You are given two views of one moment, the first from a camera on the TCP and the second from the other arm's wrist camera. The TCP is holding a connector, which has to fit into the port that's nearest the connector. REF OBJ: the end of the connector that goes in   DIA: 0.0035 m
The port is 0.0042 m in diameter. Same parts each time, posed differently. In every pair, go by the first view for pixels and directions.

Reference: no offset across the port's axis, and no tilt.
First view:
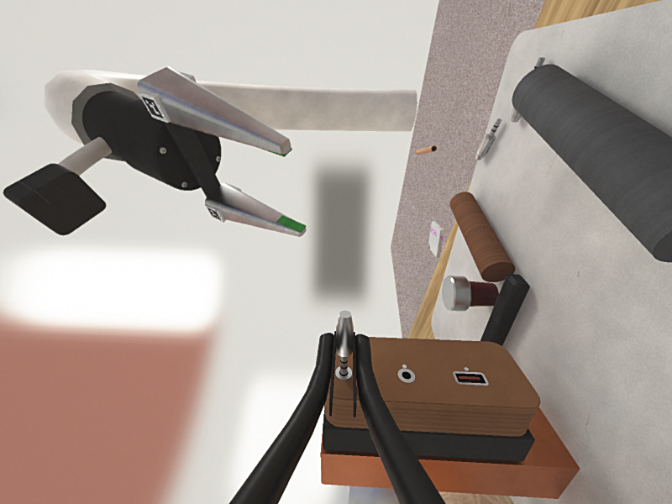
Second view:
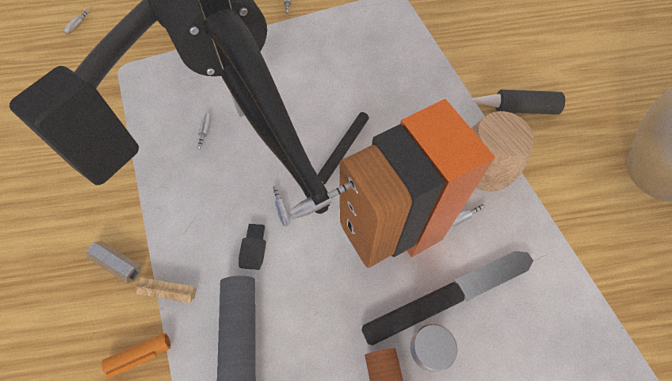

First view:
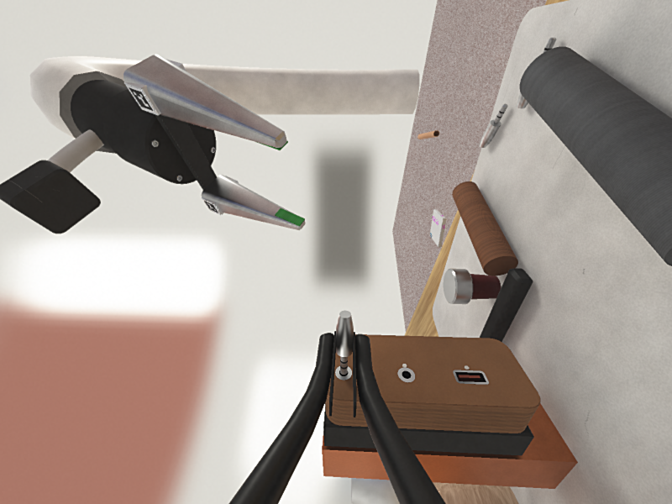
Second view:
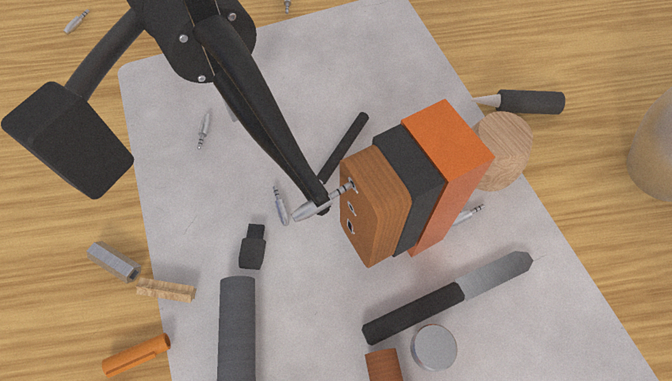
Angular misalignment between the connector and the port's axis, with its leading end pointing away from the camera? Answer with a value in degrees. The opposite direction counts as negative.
-3

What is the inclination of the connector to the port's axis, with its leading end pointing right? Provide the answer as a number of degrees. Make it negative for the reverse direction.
-1
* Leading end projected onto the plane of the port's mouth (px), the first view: (343, 372)
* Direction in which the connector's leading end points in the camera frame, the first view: [-0.01, 0.90, 0.43]

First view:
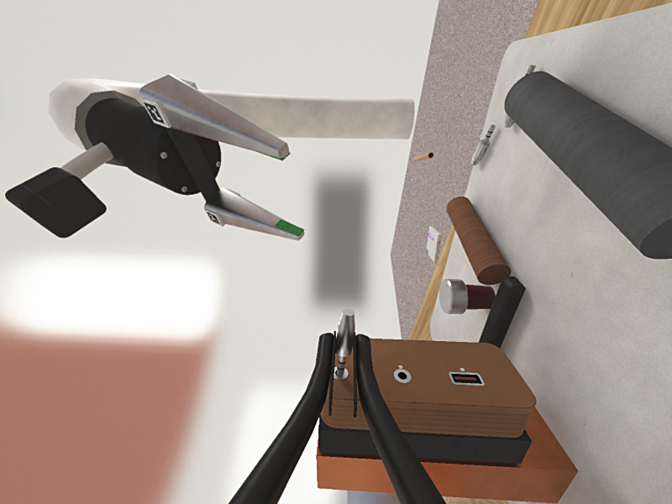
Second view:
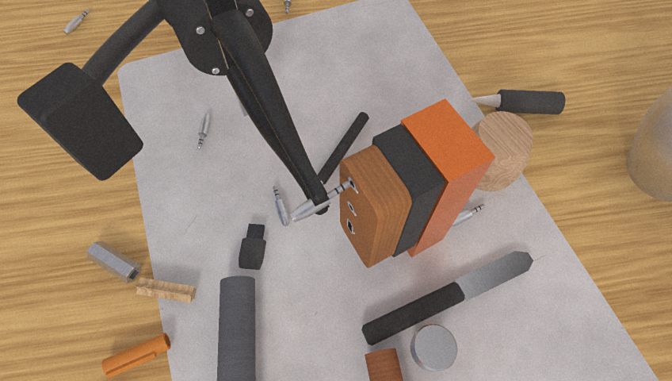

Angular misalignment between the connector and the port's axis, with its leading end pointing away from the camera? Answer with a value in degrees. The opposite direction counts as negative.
-2

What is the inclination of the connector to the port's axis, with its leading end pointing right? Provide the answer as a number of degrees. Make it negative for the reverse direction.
-5
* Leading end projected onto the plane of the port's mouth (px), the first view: (340, 375)
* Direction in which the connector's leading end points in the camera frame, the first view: [-0.10, 0.93, 0.37]

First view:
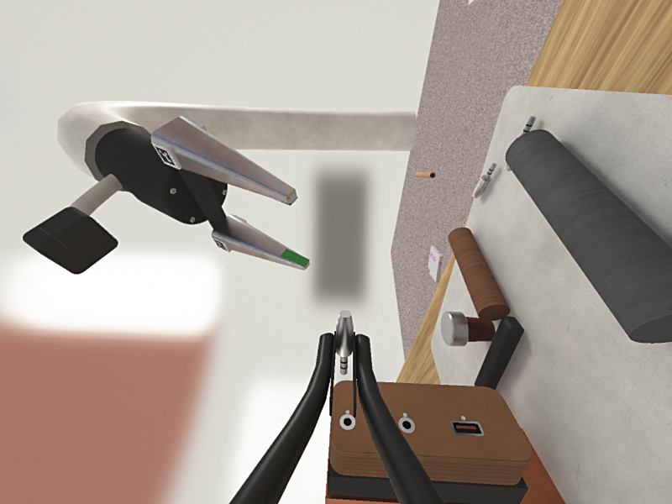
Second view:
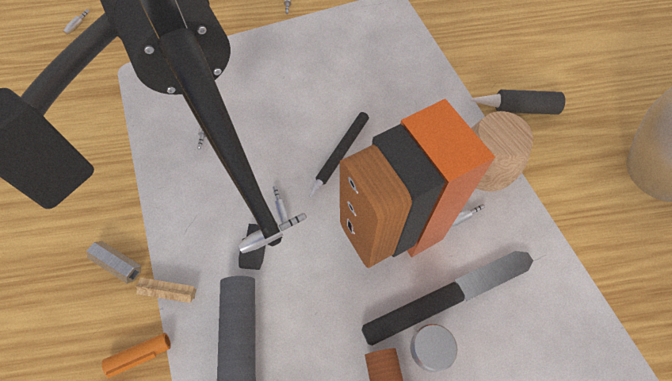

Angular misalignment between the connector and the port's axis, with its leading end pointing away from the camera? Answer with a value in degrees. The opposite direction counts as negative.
0

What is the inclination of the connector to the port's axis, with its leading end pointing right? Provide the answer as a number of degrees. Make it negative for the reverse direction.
0
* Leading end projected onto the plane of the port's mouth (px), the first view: (342, 412)
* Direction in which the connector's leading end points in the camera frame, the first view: [-0.01, 0.91, 0.42]

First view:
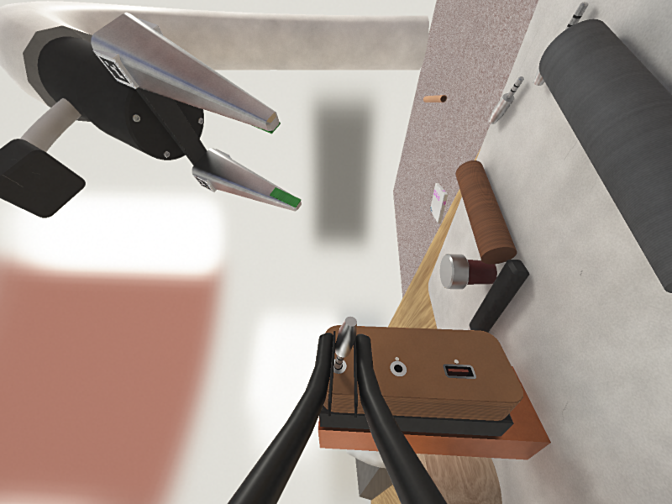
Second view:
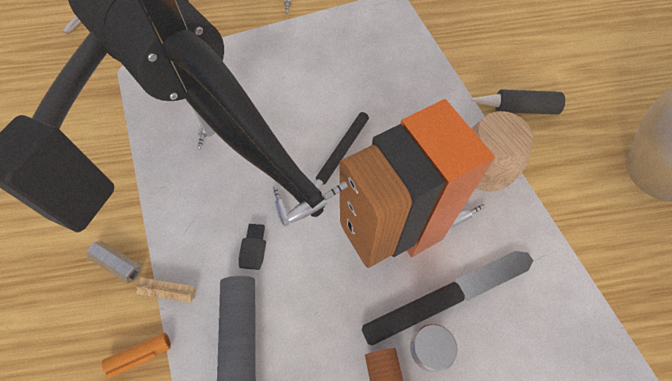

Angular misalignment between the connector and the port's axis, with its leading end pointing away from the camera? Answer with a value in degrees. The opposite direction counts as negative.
0

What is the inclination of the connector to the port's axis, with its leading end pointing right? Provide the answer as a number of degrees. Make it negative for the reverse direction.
-9
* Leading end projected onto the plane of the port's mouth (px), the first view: (337, 368)
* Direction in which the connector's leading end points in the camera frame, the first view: [-0.16, 0.79, 0.60]

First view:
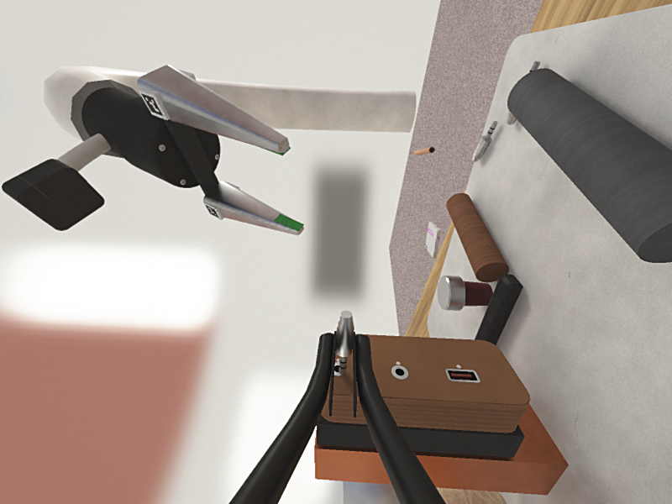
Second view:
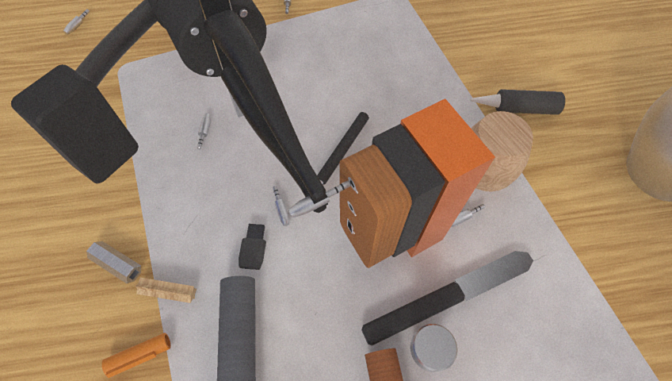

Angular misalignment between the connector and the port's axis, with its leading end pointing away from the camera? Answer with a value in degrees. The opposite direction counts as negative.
0

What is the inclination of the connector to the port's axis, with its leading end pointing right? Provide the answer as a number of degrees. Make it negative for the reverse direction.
-1
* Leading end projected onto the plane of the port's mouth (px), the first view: (342, 372)
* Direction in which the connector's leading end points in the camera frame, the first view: [-0.04, 0.90, 0.43]
